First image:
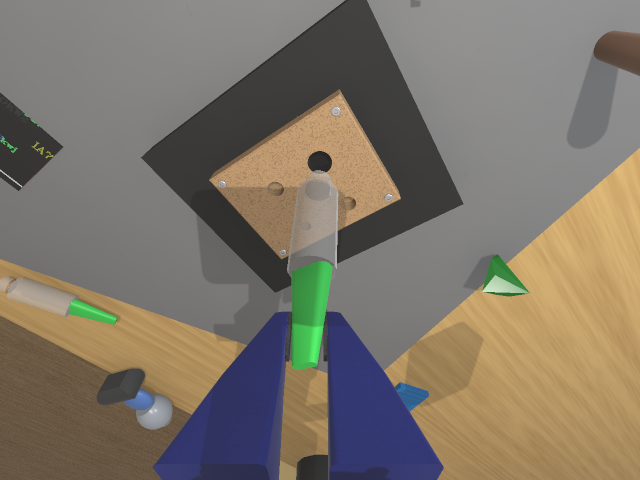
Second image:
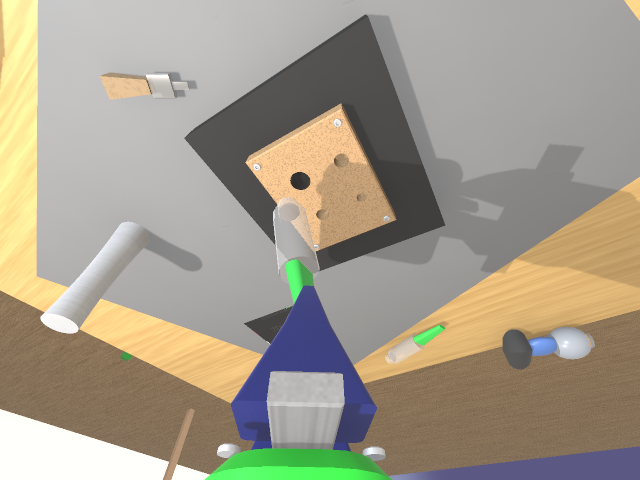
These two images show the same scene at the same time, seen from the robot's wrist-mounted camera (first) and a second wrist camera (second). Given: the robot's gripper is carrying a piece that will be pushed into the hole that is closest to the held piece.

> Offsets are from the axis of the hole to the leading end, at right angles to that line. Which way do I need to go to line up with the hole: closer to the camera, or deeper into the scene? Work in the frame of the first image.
Deeper into the scene.
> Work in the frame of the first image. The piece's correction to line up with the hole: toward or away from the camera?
Away
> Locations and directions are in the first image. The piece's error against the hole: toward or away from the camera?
Toward
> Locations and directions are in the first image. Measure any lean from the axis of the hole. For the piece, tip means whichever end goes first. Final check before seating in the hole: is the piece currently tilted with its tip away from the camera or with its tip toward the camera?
It is tilted with its tip 12.9° toward the camera.
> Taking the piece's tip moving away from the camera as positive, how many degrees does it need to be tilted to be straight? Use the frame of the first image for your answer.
12.9°
